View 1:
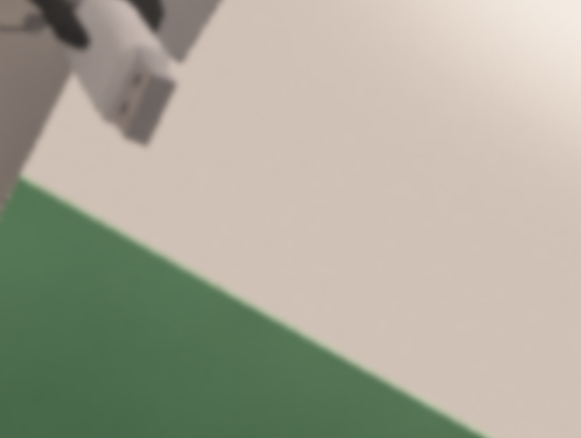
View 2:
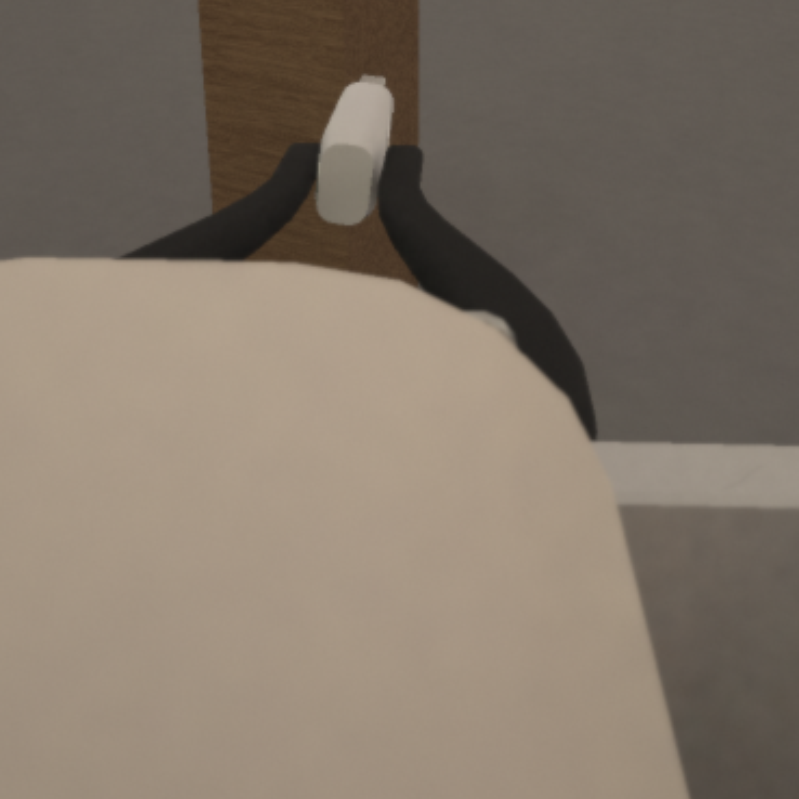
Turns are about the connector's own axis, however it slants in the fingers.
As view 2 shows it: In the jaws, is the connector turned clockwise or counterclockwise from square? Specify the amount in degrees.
7 deg clockwise
